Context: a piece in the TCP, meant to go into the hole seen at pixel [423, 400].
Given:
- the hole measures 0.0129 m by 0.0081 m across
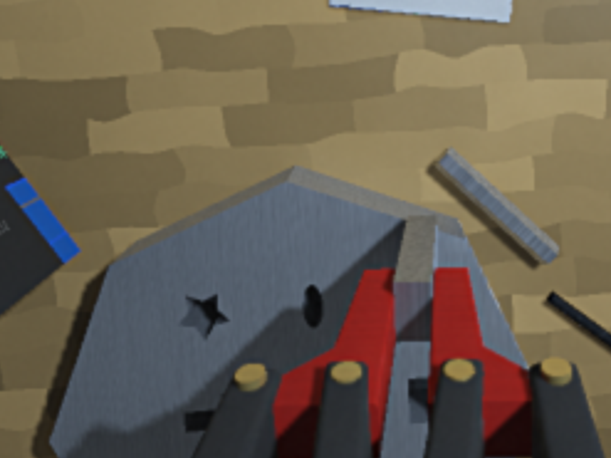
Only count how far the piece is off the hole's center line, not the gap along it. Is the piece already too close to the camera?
Yes
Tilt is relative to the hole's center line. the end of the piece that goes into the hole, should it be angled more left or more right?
left
